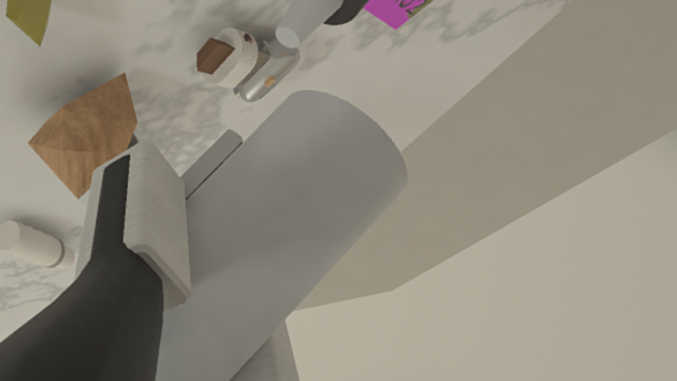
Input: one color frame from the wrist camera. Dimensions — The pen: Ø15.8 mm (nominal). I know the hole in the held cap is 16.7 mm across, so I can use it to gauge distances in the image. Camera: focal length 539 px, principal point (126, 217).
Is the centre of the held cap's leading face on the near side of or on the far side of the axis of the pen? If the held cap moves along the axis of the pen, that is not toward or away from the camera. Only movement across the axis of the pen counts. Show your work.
Leading end at (342, 144), pen at (287, 37)
Gap along the axis ≈ 19.9 mm
Pushed straight on, it lands at (420, 37)
Its miss has a component of 73.7 px to the near side
Scale that way ≈ 4.38 px/mm
Offset = 73.7 / 4.38 = 16.8 mm
Answer: Near side
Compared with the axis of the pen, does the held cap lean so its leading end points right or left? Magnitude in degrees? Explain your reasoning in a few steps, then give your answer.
Leading end at (342, 144)
30 mm back along its center line: (186, 308)
If it were straight, that would be at (209, 327)
The difference has a component of 28.3 px left
At about 8.22 px/mm, that's 28.3 / 8.22 = 3.4 mm
Its tail end leans asin(3.4 / 30) = 7° that way, so its leading end points right
Answer: 7° right
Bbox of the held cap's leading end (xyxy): [285, 88, 409, 195]
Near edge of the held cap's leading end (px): (373, 118)
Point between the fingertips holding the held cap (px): (196, 248)
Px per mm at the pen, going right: 5.8
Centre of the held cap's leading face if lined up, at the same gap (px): (220, 122)
